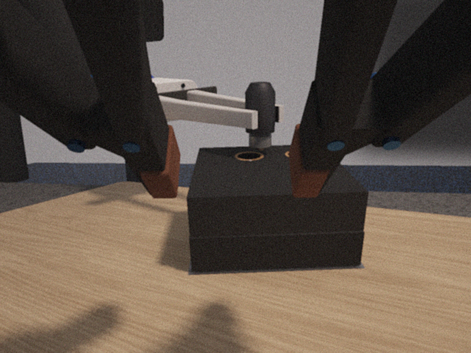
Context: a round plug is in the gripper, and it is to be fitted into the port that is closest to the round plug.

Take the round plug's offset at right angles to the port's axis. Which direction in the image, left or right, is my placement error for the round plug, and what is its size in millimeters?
Right, 8.8 mm
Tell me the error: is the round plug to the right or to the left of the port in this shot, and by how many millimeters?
To the right, 8.8 millimeters
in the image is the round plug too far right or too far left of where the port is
too far right
